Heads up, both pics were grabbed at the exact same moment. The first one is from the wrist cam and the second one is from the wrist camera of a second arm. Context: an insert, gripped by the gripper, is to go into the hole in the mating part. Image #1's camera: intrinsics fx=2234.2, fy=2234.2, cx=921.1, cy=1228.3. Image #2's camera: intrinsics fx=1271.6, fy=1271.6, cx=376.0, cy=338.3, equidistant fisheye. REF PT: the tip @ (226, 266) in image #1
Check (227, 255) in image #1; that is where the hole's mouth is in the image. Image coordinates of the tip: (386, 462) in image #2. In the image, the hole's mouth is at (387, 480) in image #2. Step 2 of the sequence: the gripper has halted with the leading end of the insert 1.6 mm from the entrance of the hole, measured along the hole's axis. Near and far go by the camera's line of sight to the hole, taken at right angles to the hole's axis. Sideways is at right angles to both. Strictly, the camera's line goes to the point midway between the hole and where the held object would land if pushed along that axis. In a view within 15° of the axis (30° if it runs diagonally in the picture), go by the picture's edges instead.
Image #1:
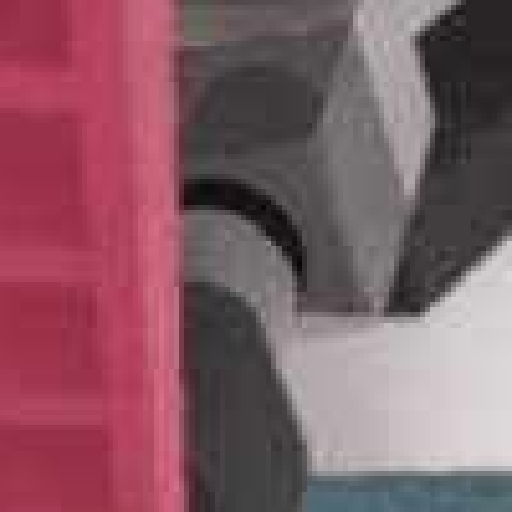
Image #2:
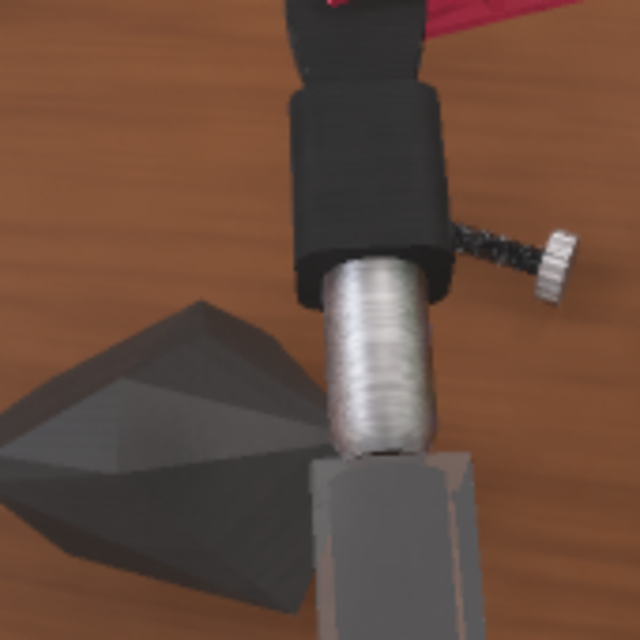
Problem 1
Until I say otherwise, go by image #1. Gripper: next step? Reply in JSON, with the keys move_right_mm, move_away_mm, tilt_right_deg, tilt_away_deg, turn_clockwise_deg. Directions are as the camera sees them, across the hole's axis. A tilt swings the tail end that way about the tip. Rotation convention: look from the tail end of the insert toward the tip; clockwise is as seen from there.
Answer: {"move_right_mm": -0.1, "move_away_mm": 0.1, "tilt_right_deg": 0, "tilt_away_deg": 0, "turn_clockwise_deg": 0}
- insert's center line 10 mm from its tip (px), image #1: (199, 337)
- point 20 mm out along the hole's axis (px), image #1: (174, 402)
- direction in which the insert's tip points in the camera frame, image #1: [-0.03, -0.75, 0.66]
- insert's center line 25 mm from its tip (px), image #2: (370, 222)
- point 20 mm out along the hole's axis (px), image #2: (374, 282)
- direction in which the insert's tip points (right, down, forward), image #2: [0.06, 0.92, -0.38]
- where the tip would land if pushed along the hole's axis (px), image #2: (387, 479)
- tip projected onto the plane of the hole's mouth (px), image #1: (230, 255)
